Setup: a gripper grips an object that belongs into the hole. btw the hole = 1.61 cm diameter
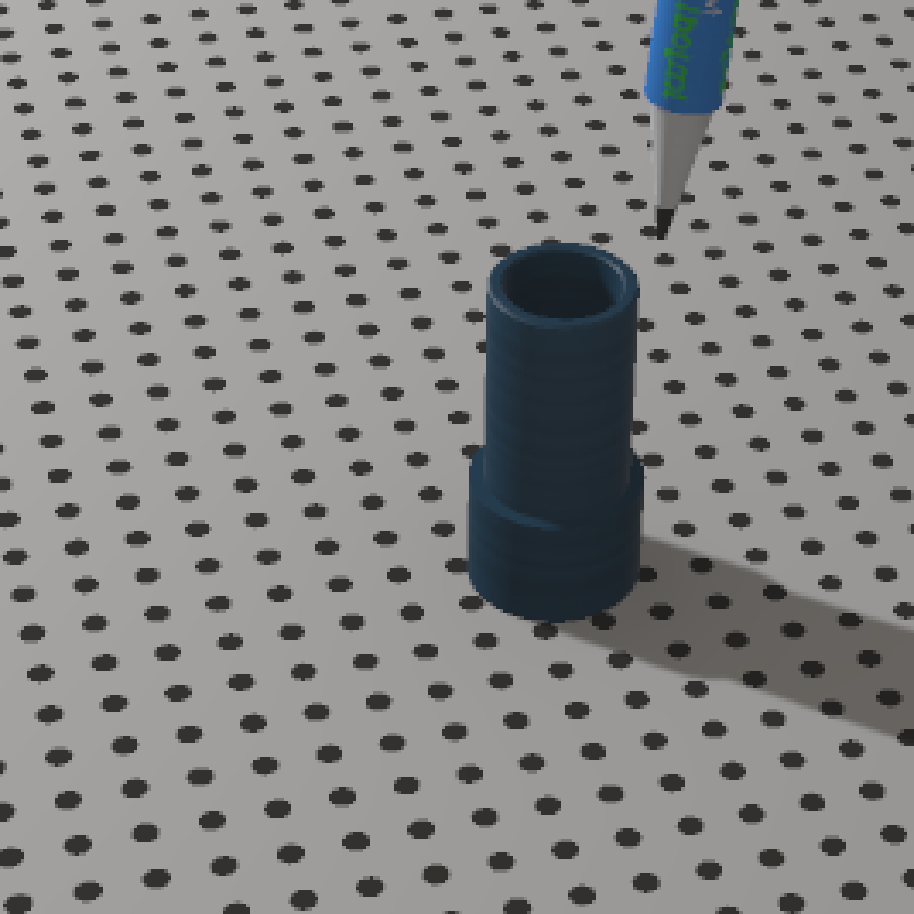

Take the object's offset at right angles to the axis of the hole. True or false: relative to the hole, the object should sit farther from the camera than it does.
False

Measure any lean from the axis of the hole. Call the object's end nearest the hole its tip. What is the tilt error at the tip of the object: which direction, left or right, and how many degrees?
Left, 5°

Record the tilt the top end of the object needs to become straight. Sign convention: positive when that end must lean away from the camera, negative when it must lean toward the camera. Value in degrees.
-3°

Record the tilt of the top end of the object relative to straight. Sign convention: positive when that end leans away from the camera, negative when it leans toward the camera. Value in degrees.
3°

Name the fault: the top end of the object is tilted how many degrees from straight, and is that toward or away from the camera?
3 degrees away from the camera

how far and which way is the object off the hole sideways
13 mm right

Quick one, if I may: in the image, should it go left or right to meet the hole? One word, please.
left
